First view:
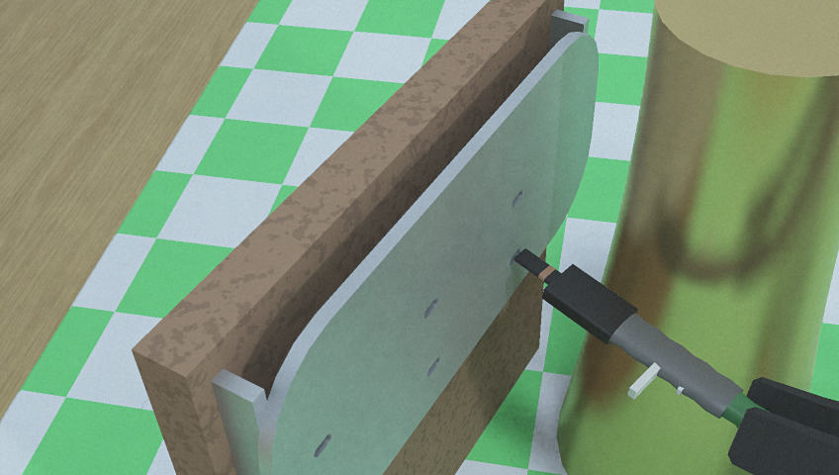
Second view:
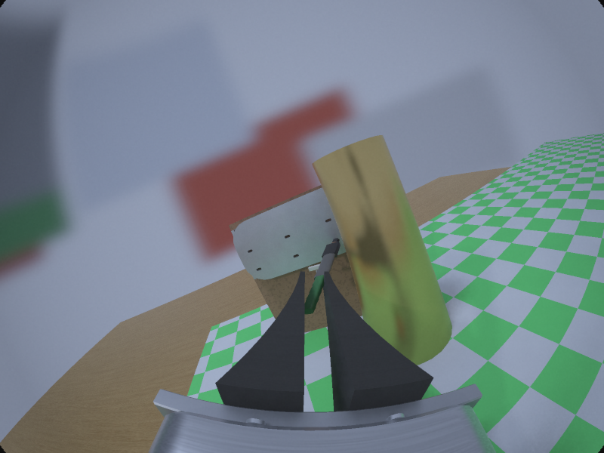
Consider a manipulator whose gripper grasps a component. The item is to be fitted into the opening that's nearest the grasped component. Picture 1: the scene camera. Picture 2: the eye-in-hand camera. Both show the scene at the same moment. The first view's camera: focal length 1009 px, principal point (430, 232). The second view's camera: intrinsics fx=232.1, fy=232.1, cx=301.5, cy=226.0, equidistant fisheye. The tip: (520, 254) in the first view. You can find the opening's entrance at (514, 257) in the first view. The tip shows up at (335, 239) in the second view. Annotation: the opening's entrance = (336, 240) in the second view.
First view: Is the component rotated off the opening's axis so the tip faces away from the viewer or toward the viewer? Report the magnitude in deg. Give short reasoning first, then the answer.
If it were straight, the component would be seen about 72° from end-on
It's seen about 69° from end-on
Its tail end leans 72 - 69 = 3° toward the viewer, so its tip points away from the viewer
=> 3 degrees away

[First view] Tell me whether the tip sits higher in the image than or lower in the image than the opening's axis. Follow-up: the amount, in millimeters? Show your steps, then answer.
Tip at (520, 254), opening at (514, 257)
Gap along the axis ≈ 1.4 mm
Pushed straight in, it lands at (514, 252)
Its miss has a component of 4.9 px toward the top of the picture
Scale that way ≈ 4.24 px/mm
Offset = 4.9 / 4.24 = 1.2 mm
=> 1.2 mm higher

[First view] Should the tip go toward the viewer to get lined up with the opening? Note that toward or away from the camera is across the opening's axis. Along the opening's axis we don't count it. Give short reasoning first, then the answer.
The first view: tip at (520, 254), opening at (514, 257)
The second view: tip at (335, 239), opening at (336, 240)
Let g be the gap along the axis, d the offset away from the first view's camera, and s the offset downward in the first view
s ≈ -1.2 mm
In the first view it looks 0.9 mm out along the axis: 0.95 g + 0.31 d = 0.9
In the second view it looks -0.8 mm across the axis (right is positive): 0.88 d - 0.48 s = -0.8
Solving: g = 1.5 mm, d = -1.6 mm
=> No

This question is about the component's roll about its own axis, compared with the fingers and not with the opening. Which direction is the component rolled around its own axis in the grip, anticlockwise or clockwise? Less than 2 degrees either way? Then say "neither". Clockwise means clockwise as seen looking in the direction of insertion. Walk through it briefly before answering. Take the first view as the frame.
Across its tip, its midline runs from (513, 259) to (526, 249)
Square in the fingers, that would run from (515, 256) to (525, 252)
So it's rolled about 26° anticlockwise
=> Anticlockwise

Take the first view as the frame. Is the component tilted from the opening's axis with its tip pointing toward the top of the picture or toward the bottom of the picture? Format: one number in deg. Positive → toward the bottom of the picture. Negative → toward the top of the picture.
-13

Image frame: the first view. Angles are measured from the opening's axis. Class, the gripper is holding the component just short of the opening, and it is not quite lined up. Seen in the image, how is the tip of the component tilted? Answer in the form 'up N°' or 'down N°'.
up 13°
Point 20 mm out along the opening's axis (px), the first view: (592, 287)
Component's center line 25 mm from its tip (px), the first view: (605, 315)
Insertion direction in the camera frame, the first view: [-0.86, -0.34, 0.39]
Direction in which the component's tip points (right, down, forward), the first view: [-0.73, -0.53, 0.43]
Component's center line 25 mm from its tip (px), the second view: (330, 253)
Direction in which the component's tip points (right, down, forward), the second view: [0.28, -0.37, 0.89]
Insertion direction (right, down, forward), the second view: [0.13, -0.20, 0.97]
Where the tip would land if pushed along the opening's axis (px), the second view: (335, 238)

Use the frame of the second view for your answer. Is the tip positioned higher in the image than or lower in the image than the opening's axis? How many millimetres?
1.7 mm higher

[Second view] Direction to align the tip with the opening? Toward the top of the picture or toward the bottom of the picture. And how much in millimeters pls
1.7 mm down

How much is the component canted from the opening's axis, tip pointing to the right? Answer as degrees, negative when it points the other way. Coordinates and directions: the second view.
9

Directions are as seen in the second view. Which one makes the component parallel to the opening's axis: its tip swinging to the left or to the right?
Left
